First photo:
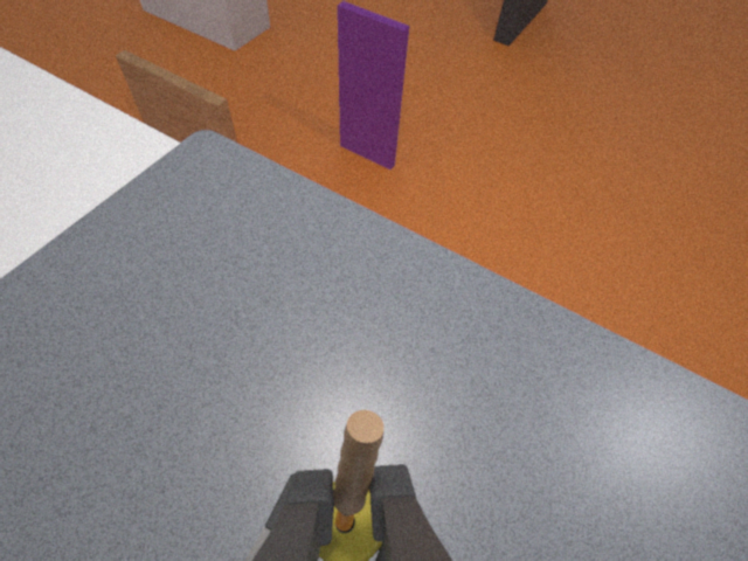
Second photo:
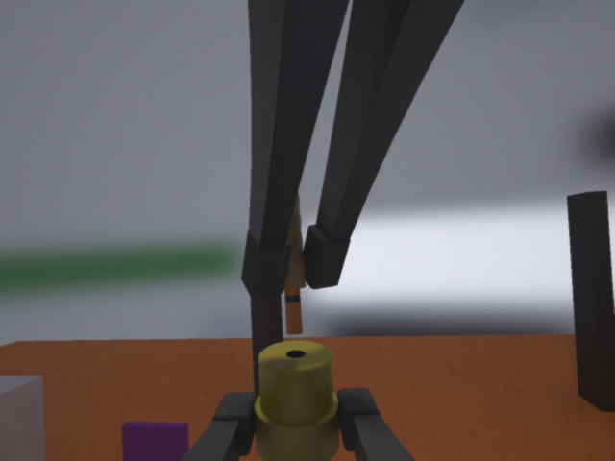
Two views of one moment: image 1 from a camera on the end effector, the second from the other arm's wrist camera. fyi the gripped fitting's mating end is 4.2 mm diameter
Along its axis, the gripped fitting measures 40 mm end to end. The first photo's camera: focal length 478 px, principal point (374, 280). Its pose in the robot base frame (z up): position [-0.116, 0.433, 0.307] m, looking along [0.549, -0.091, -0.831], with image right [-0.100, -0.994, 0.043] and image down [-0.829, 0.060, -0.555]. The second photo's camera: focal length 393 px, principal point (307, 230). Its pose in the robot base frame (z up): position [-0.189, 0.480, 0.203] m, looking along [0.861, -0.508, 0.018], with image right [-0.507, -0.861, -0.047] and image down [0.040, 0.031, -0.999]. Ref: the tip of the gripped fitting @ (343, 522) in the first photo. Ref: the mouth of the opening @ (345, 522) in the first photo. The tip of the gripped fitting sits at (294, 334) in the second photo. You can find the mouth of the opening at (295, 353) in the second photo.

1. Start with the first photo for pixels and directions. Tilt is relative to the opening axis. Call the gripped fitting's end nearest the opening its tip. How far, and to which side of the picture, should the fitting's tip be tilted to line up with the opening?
7° to the right
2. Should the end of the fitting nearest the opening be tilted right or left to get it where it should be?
right
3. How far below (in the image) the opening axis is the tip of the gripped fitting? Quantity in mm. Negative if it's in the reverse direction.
0.0
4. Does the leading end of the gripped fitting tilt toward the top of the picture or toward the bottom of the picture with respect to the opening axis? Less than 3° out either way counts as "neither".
Down
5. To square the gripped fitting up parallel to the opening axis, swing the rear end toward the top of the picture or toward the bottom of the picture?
Down
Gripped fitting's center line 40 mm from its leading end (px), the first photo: (365, 426)
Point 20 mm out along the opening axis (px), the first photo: (341, 522)
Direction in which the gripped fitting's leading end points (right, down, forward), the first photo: [-0.14, 0.77, 0.63]
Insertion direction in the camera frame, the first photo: [-0.02, 0.45, 0.89]
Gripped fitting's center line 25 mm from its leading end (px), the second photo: (289, 241)
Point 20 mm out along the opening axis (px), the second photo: (294, 277)
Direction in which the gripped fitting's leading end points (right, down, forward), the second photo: [0.07, 0.94, -0.32]
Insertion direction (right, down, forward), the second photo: [0.02, 0.99, 0.10]
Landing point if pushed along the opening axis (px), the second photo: (295, 354)
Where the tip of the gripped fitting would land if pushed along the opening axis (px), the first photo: (344, 522)
